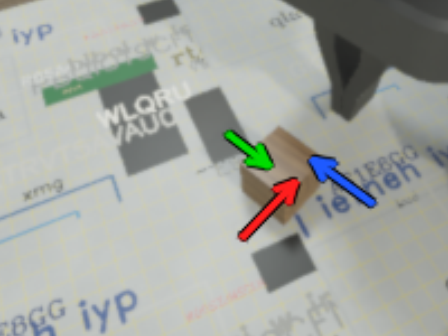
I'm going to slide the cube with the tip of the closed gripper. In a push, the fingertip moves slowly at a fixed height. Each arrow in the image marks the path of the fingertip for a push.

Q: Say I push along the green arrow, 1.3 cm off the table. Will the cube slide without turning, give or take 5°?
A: Yes.
